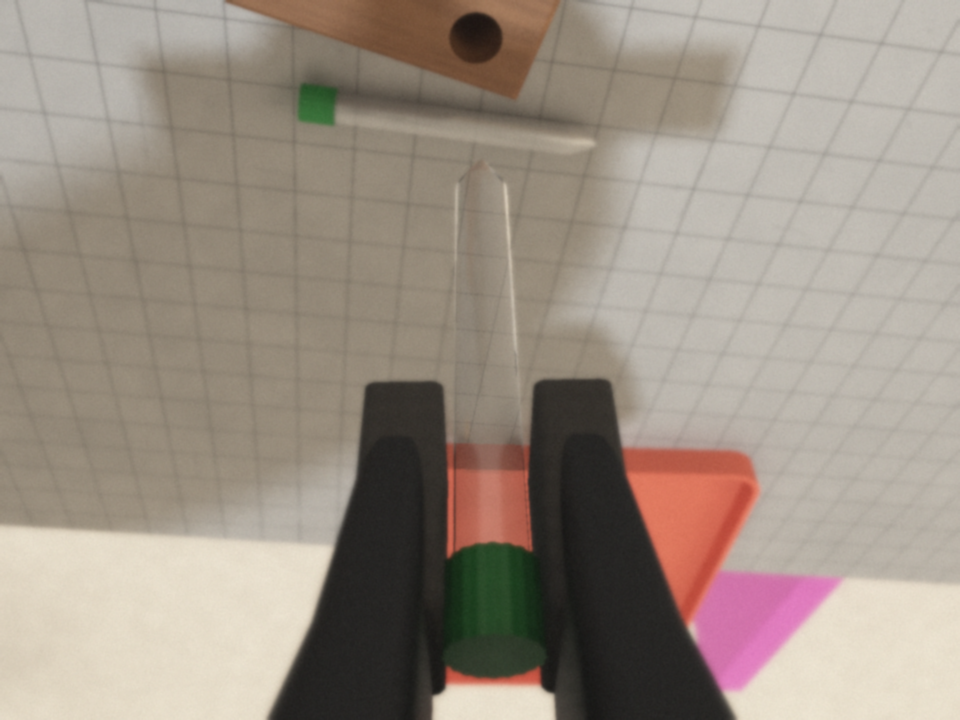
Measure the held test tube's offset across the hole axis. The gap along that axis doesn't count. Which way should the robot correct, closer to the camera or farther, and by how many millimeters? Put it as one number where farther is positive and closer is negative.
-1 mm
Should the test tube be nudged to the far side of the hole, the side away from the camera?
No
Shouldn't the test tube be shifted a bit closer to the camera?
Yes
